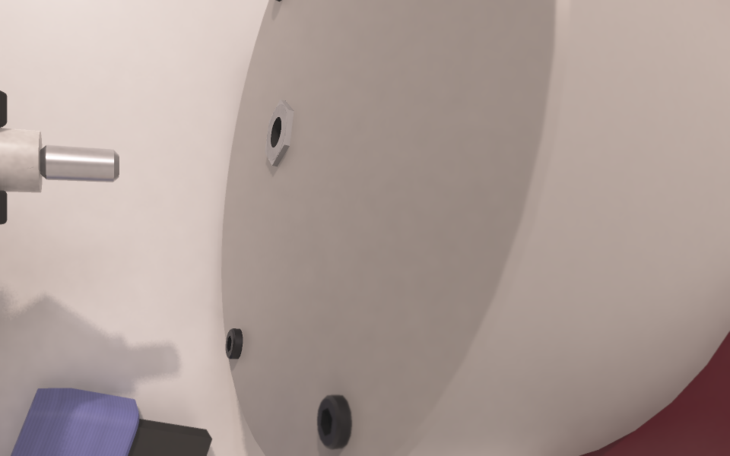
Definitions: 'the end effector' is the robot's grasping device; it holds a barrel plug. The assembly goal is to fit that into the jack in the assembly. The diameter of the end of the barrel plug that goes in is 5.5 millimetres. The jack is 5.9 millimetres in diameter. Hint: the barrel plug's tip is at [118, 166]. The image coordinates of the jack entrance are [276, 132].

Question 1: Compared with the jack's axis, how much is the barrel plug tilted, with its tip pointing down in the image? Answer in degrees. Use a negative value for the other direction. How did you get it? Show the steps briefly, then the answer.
Tip at [118, 166]
10 mm back along its center line: [48, 162]
If it were straight, that would be at [48, 154]
The difference has a component of 7.8 px down in the image
At about 6.34 px/mm, that's 7.8 / 6.34 = 1.2 mm
Its tail end leans asin(1.2 / 10) = 7° that way, so its tip points up in the image
Final answer: -7
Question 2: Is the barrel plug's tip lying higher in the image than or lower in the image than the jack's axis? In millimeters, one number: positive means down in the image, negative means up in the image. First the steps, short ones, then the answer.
Tip at [118, 166], jack at [276, 132]
Gap along the axis ≈ 25.5 mm
Pushed straight in, it lands at [265, 191]
Its miss has a component of 59.7 px down in the image
Scale that way ≈ 5.27 px/mm
Offset = 59.7 / 5.27 = 11.3 mm
Final answer: 11.3
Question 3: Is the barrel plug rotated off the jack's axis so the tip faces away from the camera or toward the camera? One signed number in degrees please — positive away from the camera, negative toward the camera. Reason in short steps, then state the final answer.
If it were straight, the barrel plug would be seen about 88° from end-on
It's seen about 86° from end-on
Its tail end leans 88 - 86 = 2° toward the camera, so its tip points away from the camera
Final answer: 2
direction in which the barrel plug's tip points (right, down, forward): [0.87, 0.00, 0.49]
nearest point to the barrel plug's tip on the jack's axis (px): [129, 98]
